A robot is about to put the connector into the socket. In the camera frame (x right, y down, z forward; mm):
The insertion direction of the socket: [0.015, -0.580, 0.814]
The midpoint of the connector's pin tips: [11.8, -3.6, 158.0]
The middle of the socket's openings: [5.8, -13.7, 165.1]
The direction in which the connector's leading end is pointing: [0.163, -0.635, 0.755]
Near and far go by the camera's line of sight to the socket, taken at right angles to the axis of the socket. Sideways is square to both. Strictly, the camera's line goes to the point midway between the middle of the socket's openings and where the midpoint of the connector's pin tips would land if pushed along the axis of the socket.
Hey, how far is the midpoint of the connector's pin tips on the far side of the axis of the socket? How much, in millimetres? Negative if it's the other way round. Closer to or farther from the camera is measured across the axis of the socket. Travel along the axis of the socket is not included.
4.6

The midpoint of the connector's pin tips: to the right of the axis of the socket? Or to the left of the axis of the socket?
Right

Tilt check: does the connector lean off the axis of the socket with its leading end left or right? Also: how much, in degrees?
Right, 9°

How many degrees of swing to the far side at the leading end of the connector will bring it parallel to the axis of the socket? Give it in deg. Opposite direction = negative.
4
